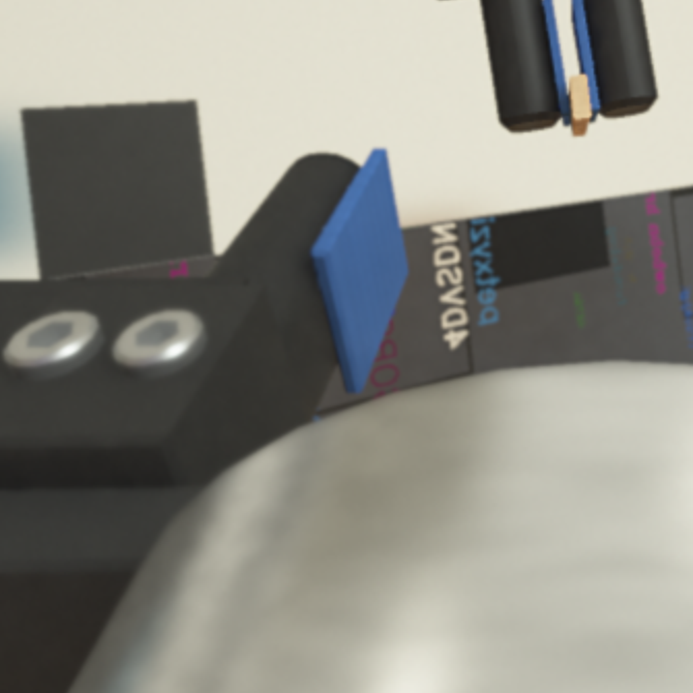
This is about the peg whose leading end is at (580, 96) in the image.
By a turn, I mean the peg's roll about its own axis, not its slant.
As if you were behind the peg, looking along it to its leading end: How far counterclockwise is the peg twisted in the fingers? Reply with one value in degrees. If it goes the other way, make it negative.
2
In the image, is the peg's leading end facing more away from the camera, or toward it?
Toward
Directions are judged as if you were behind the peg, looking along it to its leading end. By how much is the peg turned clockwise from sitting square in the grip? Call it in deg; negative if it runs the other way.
-2
